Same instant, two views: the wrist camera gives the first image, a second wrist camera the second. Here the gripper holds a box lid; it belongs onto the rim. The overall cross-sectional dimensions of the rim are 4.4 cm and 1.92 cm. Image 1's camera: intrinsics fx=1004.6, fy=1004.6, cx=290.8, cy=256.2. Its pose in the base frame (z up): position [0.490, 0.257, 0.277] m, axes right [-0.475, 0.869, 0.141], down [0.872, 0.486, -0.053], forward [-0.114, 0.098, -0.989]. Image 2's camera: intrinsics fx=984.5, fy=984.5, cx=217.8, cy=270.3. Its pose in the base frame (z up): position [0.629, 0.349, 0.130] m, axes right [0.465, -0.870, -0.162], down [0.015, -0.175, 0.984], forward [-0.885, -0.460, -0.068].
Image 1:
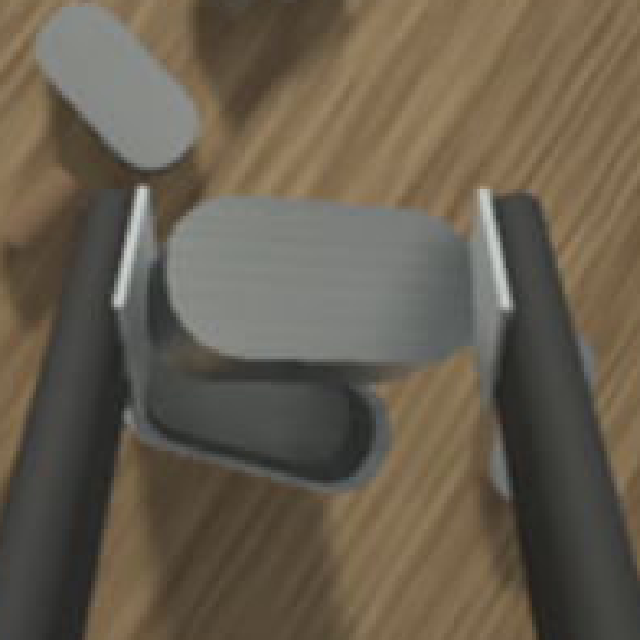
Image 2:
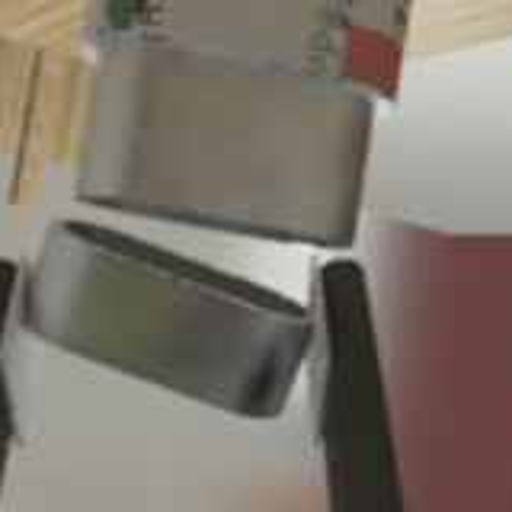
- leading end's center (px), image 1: (292, 309)
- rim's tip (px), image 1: (261, 413)
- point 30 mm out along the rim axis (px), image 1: (286, 436)
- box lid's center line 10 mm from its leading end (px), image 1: (314, 293)
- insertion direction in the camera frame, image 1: [-0.14, 0.05, 0.99]
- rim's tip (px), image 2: (216, 224)
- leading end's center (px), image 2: (186, 268)
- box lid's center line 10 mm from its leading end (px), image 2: (166, 321)
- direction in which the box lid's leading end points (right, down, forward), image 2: [0.35, -0.92, -0.19]
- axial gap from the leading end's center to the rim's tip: 6 mm
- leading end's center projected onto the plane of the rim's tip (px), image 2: (192, 231)
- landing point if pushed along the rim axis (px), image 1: (287, 309)

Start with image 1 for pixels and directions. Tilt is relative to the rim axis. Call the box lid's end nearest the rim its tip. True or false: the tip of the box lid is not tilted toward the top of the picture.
True

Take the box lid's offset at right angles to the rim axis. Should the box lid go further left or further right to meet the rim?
left

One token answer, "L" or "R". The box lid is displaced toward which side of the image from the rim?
R

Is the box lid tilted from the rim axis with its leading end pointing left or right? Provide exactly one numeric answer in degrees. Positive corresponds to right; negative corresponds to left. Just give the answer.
-11.5

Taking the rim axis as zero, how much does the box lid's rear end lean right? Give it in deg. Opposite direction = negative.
11.5

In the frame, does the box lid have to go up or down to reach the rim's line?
It has to go down in the frame.

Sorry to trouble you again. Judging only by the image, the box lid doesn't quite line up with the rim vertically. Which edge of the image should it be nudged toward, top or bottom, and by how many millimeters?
Bottom, 17 mm

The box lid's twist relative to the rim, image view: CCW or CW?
CCW

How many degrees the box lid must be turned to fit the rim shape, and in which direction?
15.4° clockwise

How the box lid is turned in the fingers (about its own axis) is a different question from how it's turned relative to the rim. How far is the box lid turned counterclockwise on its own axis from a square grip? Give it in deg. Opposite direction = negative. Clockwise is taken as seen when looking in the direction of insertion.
3.4

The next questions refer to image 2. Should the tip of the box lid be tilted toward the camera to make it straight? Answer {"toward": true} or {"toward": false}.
{"toward": false}

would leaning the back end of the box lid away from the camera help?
no

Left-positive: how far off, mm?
4 mm

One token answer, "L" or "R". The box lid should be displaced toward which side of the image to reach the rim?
R
